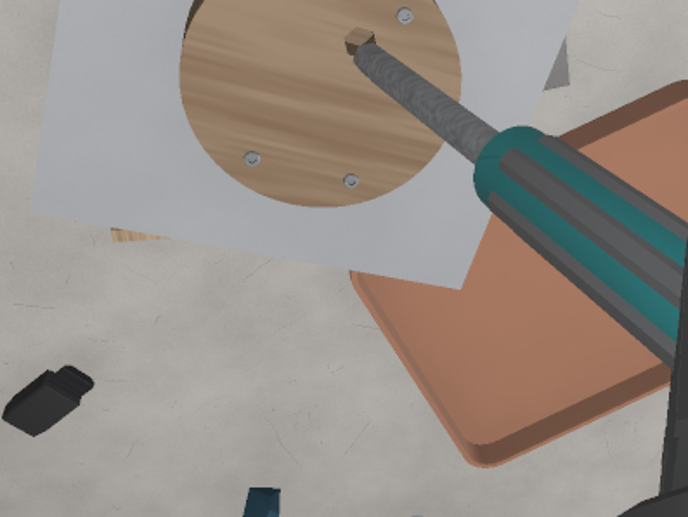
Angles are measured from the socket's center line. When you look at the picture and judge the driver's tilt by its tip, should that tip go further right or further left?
The tip should go further right.
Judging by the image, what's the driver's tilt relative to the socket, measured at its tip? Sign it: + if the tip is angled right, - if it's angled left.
-15°
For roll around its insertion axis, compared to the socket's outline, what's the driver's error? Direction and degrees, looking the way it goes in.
Counterclockwise 23°
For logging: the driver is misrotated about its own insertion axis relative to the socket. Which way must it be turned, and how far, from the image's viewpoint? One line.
clockwise 23 degrees
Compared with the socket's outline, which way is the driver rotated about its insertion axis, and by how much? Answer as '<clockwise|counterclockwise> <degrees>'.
counterclockwise 23
